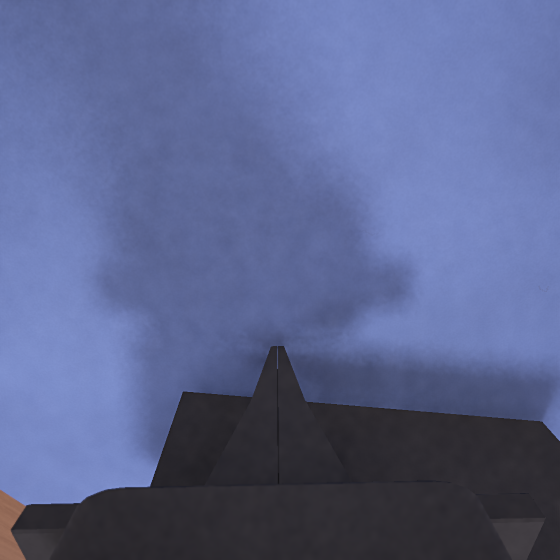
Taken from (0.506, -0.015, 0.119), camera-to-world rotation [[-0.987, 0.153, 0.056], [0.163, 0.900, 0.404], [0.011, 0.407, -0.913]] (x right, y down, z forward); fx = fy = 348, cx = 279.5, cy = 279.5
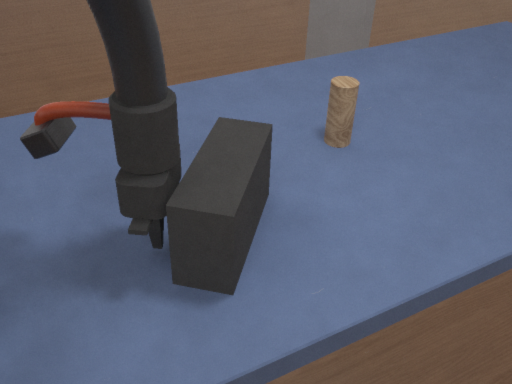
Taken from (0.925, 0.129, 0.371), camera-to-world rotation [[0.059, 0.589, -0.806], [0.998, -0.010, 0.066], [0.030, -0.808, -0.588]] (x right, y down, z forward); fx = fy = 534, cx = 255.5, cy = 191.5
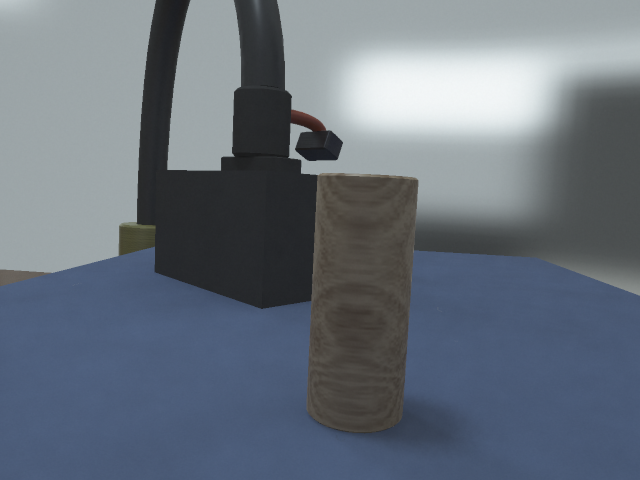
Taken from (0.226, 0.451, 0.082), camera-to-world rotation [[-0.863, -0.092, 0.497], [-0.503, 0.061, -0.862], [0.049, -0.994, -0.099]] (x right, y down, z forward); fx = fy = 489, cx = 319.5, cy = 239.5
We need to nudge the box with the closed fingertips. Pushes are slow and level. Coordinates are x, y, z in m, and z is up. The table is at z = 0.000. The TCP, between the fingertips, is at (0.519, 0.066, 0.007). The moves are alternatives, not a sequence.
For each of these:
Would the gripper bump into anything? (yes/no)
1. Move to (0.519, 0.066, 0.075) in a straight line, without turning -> no
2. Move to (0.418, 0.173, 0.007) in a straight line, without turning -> yes
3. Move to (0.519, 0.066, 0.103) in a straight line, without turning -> no
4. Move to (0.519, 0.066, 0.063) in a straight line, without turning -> no
